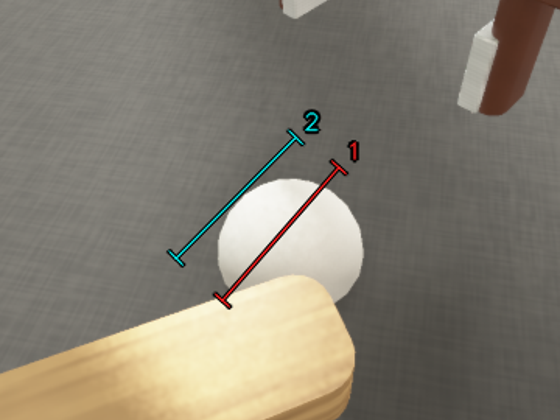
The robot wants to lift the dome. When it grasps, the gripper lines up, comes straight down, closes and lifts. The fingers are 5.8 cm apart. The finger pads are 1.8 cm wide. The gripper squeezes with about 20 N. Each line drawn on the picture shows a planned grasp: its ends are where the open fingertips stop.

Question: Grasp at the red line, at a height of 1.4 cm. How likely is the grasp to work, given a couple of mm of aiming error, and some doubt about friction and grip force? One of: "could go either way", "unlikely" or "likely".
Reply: unlikely
